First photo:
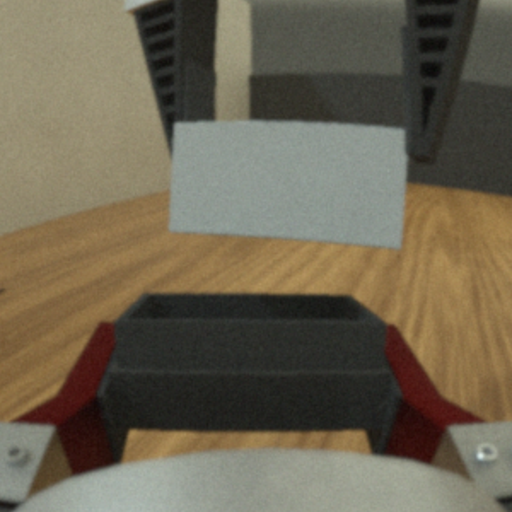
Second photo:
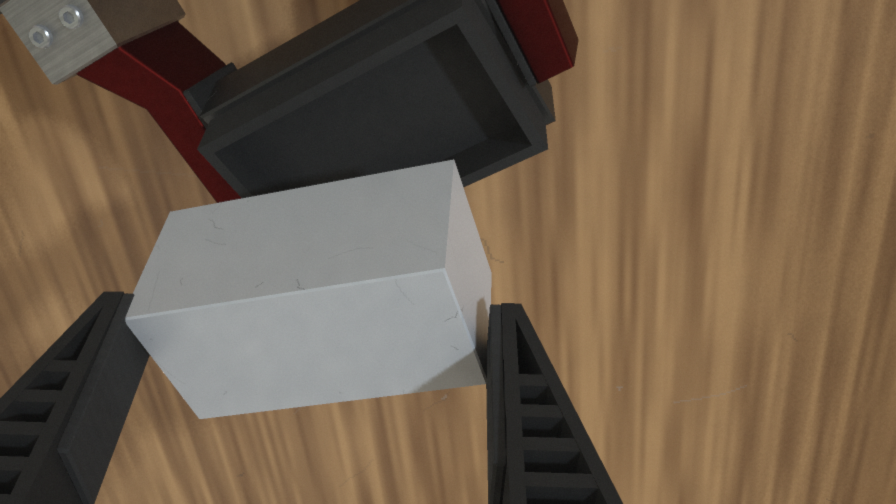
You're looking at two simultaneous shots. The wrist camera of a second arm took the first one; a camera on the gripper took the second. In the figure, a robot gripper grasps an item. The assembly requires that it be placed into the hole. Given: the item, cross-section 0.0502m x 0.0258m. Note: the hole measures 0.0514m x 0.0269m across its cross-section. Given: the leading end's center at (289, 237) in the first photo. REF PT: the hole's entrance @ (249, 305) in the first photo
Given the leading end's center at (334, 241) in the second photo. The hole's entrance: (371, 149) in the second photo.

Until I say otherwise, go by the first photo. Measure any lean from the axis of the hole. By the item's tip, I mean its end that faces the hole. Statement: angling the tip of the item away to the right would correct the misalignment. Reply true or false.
true
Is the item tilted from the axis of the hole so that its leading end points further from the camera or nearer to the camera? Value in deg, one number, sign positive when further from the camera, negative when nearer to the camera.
-2
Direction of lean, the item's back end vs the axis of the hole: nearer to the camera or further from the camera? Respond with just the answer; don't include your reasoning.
Further
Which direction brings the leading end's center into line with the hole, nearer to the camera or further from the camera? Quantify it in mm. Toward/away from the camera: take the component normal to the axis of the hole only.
Nearer, 6 mm
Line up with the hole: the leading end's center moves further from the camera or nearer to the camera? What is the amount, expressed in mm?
Nearer, 6 mm
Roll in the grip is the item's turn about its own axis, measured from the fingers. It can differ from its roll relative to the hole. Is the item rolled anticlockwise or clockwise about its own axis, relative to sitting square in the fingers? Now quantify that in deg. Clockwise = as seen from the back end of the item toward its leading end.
Anticlockwise, 16°
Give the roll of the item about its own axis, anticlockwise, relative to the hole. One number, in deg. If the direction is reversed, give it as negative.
-15
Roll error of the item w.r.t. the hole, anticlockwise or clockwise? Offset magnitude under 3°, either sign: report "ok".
Clockwise
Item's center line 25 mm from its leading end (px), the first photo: (294, 134)
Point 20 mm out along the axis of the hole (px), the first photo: (250, 218)
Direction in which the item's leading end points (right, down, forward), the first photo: [-0.05, 0.97, 0.23]
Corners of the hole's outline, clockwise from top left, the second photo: (213, 153), (456, 23), (532, 145), (302, 250)
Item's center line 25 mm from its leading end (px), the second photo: (308, 352)
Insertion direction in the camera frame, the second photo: [0.03, -0.65, 0.76]
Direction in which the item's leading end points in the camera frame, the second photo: [0.06, -0.68, 0.73]
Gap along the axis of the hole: 15 mm
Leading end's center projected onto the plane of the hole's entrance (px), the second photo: (345, 188)
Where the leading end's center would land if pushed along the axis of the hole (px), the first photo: (287, 301)
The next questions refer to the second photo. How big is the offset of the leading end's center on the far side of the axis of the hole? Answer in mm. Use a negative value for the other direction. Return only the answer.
+10
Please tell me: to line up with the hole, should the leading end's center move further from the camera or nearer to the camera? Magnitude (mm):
Nearer, 10 mm
